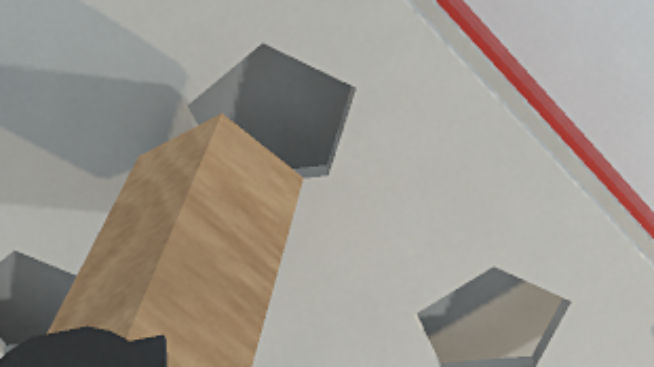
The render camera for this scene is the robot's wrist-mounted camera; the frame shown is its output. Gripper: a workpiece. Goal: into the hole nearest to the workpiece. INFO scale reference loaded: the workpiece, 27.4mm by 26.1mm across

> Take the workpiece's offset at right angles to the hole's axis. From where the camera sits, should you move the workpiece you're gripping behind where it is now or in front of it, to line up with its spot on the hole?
In front

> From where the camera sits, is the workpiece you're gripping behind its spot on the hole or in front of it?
Behind

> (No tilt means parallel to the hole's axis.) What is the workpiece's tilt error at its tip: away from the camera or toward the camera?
The tip is off by 4° away from the camera.

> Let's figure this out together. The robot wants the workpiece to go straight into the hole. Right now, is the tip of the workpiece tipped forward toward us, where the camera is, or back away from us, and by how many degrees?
Back away from us, 4 degrees.

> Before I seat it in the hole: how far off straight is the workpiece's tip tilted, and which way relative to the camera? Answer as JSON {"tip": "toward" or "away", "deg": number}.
{"tip": "away", "deg": 4}

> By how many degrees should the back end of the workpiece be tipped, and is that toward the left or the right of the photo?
12°, toward the right.

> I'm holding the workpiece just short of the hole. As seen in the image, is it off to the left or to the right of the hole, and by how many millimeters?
To the left, 9 mm

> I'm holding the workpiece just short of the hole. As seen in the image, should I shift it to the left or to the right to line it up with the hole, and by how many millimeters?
To the right, 9 mm

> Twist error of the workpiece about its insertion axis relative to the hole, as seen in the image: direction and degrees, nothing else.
clockwise 9°
